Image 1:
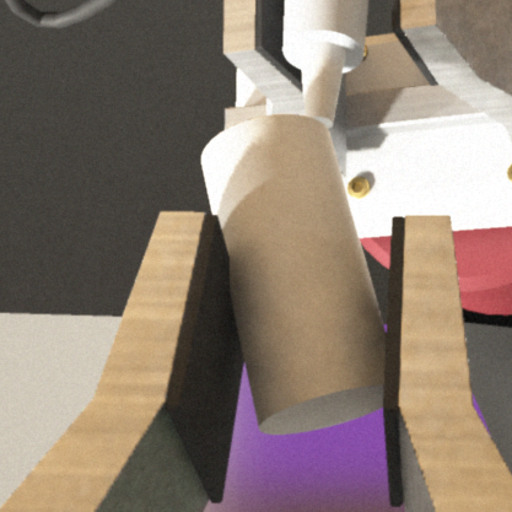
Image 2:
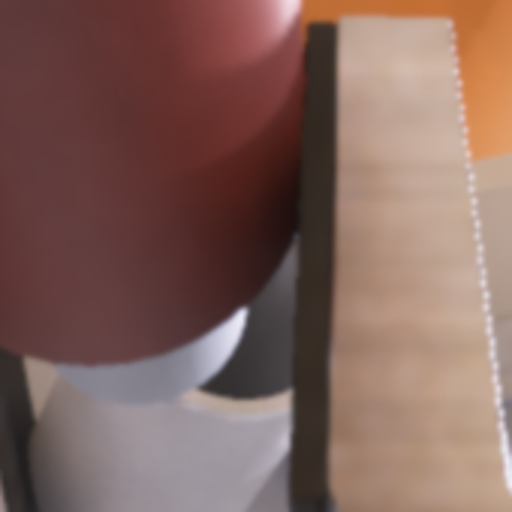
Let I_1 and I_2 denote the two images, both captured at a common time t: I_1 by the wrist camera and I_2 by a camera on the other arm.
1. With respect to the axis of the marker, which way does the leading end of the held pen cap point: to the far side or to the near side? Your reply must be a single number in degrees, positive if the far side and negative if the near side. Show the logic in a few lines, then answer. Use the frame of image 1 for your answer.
If it were straight, the held pen cap would be seen about 64° from end-on
It's seen about 61° from end-on
Its back end leans 64 - 61 = 3° to the near side, so its leading end points to the far side
Final answer: 3
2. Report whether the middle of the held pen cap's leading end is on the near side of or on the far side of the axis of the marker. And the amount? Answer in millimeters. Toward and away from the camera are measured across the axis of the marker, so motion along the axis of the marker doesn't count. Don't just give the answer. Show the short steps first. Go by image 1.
Image 1: leading end at [266, 148], marker at [319, 123]
Image 2: leading end at [236, 293], marker at [159, 374]
Let g be the gap along the axis, d the offset away from image 1's camera, and s the offset to the right in image 1
s ≈ -6.4 mm
In image 1 it looks 3.5 mm out along the axis: 0.88 g + 0.47 d + 0.01 s = 3.5
In image 2 it looks -3.4 mm out along the axis: 0.35 g + 0.93 d + 0.1 s = -3.4
Solving: g = 7.1 mm, d = -5.6 mm
Final answer: near side, 5.6 mm
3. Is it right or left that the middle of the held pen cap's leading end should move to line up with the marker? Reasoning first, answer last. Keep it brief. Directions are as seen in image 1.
Leading end at [266, 148], marker at [319, 123]
Gap along the axis ≈ 7.0 mm
Pushed straight on, it lands at [271, 98]
Its miss has a component of 49.8 px left
Scale that way ≈ 7.79 px/mm
Offset = 49.8 / 7.79 = 6.4 mm
Final answer: right
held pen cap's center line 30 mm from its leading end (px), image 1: [323, 379]
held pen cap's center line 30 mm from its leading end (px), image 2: [140, 463]
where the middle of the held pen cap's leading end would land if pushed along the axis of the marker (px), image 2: [228, 248]
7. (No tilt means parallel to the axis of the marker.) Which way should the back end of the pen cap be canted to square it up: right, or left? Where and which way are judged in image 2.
It should be canted right.
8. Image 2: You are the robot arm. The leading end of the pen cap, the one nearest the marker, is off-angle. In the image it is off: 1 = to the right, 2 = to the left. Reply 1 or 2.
1
